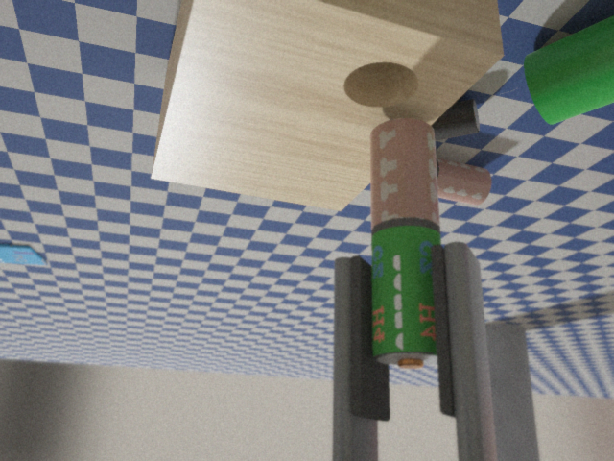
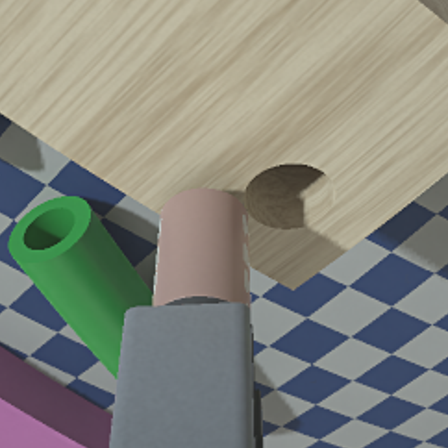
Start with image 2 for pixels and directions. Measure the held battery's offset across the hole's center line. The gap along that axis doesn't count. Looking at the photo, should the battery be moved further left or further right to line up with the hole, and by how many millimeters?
Further right, 14.2 mm
